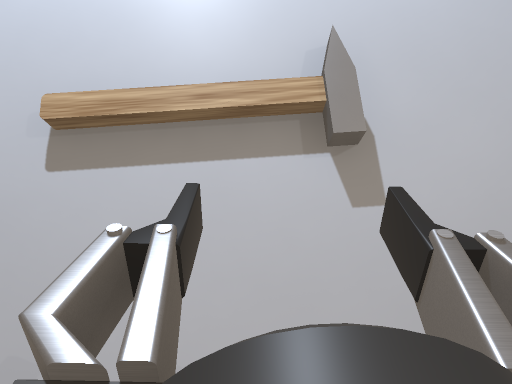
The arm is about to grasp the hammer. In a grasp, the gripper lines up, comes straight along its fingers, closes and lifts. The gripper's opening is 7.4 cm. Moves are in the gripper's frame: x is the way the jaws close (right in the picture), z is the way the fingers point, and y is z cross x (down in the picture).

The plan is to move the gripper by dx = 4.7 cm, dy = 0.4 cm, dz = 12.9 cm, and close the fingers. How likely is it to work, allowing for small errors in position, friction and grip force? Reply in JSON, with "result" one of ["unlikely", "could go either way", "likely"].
{"result": "could go either way"}
